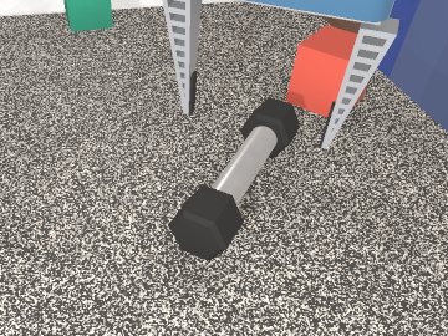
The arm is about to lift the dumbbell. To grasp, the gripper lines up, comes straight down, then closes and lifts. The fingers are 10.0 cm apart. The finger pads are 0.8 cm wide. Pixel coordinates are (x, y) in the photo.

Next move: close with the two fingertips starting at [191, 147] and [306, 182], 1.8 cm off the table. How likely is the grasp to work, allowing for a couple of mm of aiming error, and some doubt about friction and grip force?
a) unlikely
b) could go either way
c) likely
b
